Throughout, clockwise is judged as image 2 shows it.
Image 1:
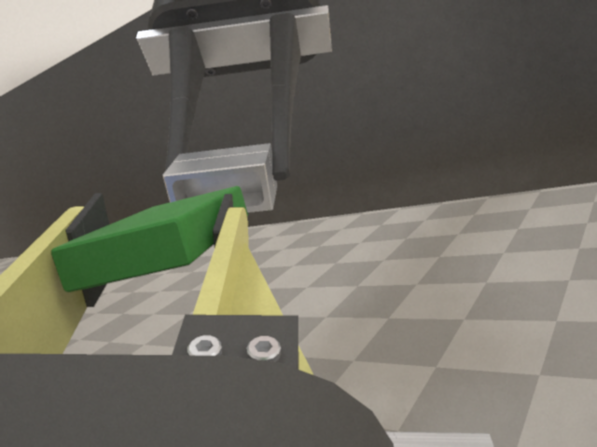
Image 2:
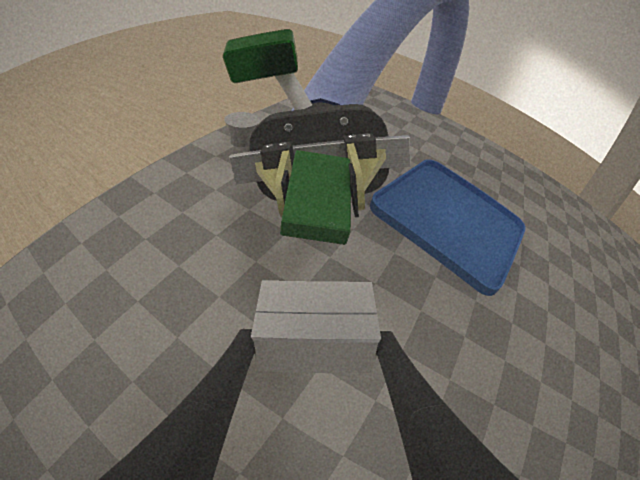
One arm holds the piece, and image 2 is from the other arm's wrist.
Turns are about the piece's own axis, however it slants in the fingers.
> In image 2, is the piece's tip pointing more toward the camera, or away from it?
toward
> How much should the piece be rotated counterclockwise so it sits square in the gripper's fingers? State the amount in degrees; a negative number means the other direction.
+15
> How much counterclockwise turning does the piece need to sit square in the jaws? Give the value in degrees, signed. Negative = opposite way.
+15
